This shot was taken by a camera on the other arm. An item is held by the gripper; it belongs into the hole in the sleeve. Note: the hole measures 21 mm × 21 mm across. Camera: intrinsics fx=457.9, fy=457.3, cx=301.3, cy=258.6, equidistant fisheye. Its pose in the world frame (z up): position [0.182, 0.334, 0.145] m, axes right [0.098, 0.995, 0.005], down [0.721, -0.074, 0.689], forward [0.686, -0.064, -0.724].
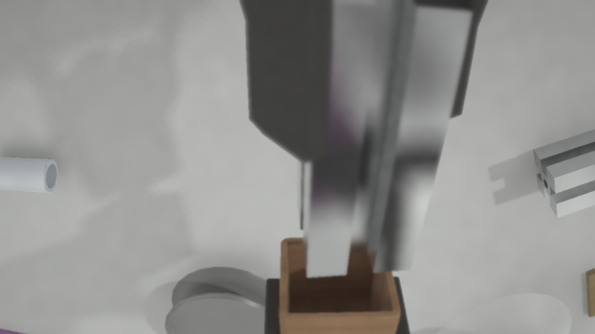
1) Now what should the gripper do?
Swing the item's tail end 3° away from the viewer, pivoting on its tip. Twist it 5° clockwise, as seen from its tail end. Shift the item 2 mm to the left and 3 mm toward the viewer. Then slide it straight in.

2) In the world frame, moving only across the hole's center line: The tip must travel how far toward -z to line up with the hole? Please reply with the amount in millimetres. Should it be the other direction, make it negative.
-3

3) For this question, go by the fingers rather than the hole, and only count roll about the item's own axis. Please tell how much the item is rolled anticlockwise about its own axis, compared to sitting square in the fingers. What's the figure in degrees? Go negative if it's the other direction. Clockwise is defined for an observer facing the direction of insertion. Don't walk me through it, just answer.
-29

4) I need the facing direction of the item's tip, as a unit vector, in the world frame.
[0.99, -0.11, -0.08]

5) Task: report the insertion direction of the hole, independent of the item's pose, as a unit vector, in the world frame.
[1.00, -0.10, -0.02]

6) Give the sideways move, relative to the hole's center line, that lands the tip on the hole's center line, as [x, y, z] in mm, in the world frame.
[-0.2, -2.4, 2.6]
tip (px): (350, 236)
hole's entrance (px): (337, 274)
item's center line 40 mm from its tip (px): (372, 48)
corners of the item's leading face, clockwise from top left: (296, 206), (386, 201), (410, 270), (306, 277)
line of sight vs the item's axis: 45°
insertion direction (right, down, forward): [0.00, 0.71, 0.70]
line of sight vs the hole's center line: 44°
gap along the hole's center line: 8 mm
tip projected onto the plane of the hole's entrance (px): (347, 265)
